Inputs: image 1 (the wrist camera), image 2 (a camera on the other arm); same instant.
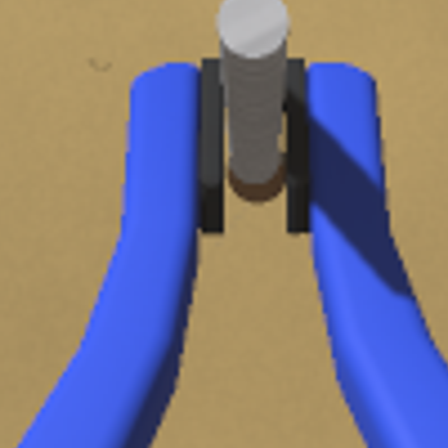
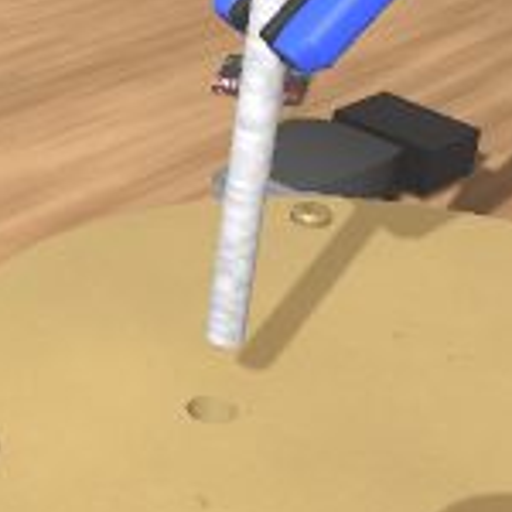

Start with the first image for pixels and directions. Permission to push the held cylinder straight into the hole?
Yes. It's lined up and straight, so slide it straight in.

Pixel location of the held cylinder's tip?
[254, 159]

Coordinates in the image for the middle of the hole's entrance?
[257, 171]

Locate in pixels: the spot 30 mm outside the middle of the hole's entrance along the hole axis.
[257, 124]

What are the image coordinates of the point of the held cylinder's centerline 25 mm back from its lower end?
[254, 117]

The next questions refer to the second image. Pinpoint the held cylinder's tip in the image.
[224, 335]

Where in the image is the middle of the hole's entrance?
[211, 409]

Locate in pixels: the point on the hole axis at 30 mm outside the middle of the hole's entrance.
[247, 164]

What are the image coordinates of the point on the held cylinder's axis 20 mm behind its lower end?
[249, 167]

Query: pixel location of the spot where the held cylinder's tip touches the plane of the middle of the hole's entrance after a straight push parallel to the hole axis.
[213, 410]

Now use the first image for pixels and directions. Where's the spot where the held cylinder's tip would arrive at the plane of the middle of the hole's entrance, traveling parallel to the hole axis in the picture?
[254, 173]
